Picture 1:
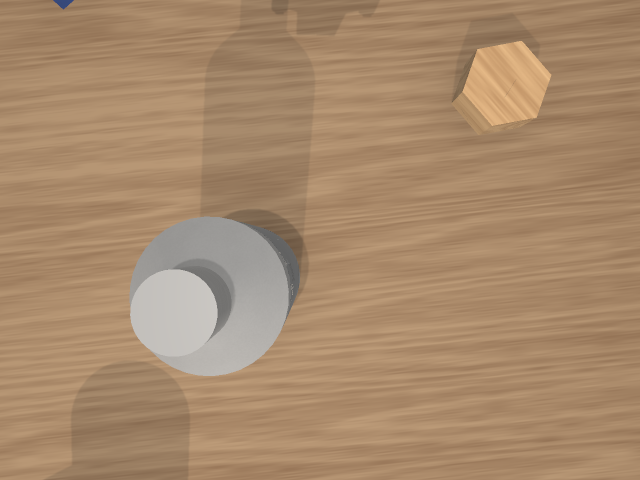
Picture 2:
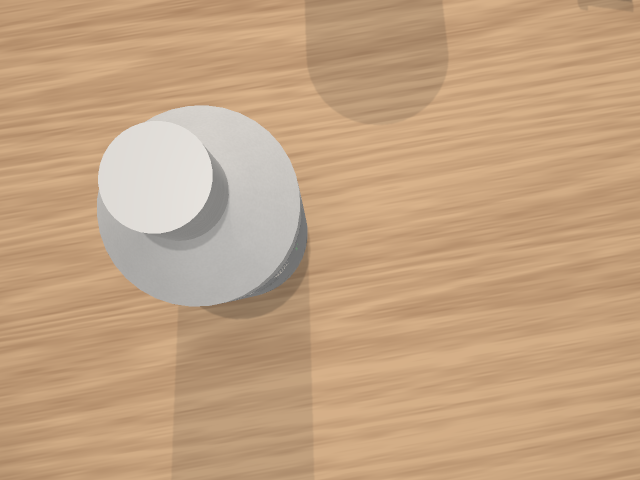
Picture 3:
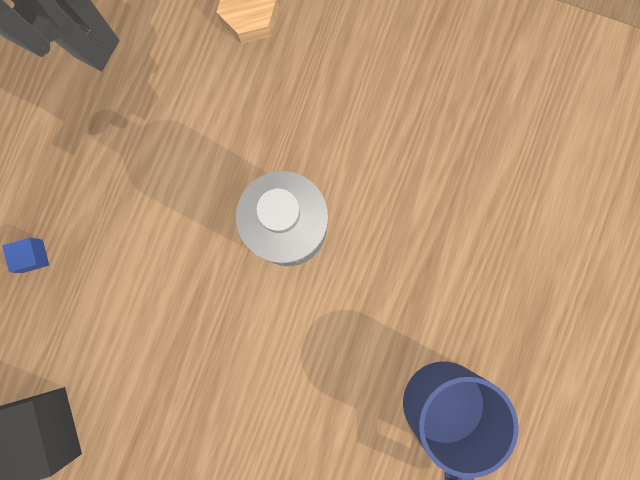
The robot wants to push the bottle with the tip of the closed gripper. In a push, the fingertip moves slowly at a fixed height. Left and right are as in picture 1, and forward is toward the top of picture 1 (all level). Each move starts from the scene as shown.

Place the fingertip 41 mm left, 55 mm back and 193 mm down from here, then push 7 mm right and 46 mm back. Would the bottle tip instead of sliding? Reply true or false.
false

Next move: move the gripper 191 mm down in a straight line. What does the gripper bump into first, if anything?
Nothing

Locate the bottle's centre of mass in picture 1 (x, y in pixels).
[230, 286]
